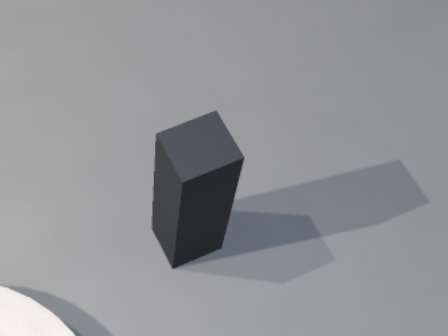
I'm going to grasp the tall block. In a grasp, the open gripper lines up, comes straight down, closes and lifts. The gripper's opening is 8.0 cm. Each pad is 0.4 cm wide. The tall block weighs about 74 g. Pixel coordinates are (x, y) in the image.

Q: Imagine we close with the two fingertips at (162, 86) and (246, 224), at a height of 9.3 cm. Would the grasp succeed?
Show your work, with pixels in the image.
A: Way in: clear.
The fingers overlap it by 0.6 cm from their tips.
Width at the pads: 2.6 cm
Once gripped, the pads press on it head-on.
Weight: about 74 g
Center of mass: (192, 197), 0.3 cm horizontally from the middle of where it's gripped
The pads can hold that.
Answer: Yes.
